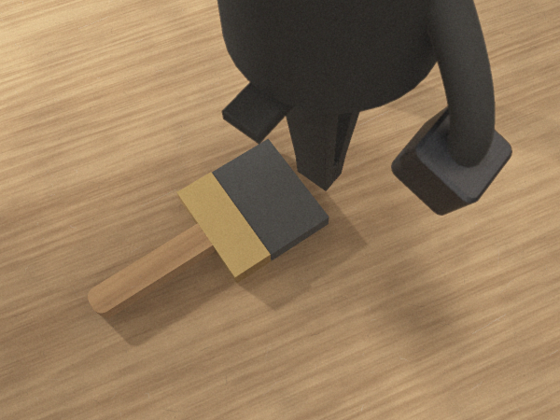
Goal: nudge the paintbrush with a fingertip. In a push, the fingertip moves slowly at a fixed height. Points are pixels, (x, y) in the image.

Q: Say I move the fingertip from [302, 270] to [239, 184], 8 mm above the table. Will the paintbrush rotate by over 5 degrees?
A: Yes
